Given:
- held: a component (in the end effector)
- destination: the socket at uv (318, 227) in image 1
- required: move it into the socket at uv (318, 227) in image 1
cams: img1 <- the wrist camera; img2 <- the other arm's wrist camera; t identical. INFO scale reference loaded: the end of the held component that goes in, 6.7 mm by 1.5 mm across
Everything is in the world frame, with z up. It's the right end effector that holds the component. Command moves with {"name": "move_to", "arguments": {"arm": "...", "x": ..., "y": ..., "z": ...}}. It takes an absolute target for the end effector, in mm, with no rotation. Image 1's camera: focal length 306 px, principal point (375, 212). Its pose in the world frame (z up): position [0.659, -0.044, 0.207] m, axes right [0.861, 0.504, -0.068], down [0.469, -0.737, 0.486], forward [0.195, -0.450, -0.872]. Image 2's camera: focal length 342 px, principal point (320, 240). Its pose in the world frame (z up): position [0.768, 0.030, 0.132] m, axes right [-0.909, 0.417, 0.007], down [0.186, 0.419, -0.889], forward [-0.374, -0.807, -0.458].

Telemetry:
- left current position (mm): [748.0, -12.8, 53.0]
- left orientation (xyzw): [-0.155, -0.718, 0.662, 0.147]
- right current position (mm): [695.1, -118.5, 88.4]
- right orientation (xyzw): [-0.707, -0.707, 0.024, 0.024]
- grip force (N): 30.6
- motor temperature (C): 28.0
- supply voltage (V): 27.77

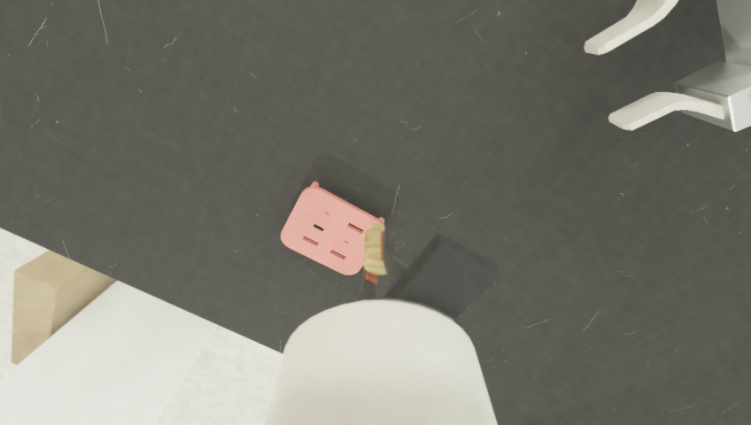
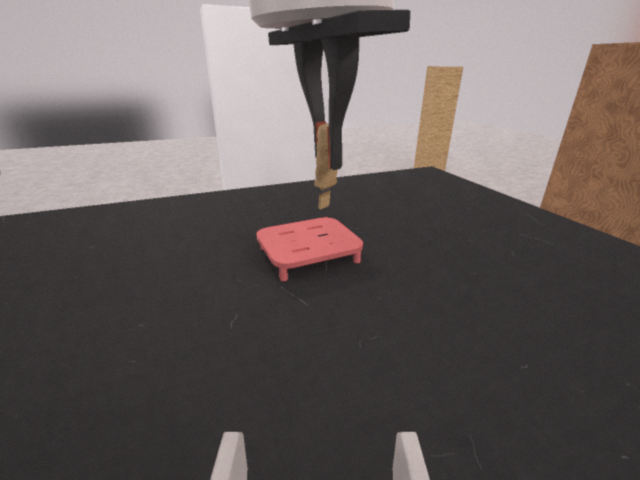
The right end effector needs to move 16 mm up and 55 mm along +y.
{"name": "move_to", "arguments": {"arm": "right", "x": 695.1, "y": -63.5, "z": 104.4}}
